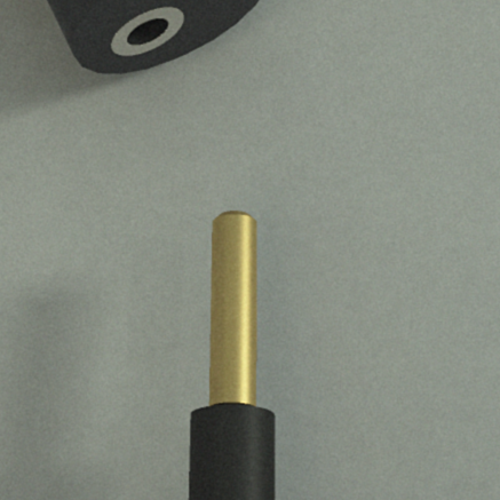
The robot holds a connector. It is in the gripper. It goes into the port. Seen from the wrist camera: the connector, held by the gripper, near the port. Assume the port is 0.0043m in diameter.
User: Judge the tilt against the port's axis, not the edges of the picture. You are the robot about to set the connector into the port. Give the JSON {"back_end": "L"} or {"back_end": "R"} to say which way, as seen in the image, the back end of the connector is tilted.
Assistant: {"back_end": "L"}
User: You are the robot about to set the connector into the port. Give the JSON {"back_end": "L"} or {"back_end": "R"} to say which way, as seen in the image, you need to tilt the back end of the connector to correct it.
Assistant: {"back_end": "R"}
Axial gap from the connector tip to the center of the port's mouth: 20.1 mm
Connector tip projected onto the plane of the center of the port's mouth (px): [142, 33]
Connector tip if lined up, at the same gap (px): [239, 214]
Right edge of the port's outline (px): [168, 21]
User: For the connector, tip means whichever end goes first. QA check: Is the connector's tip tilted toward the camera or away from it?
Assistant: The tip is tilted 6.3° away from the camera.
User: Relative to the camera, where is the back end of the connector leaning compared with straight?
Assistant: Toward the camera
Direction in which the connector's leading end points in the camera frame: [0.01, -0.93, 0.37]
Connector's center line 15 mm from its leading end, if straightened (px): [309, 365]
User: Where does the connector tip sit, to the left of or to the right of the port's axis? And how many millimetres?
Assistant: 0.5 mm left
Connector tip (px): [234, 216]
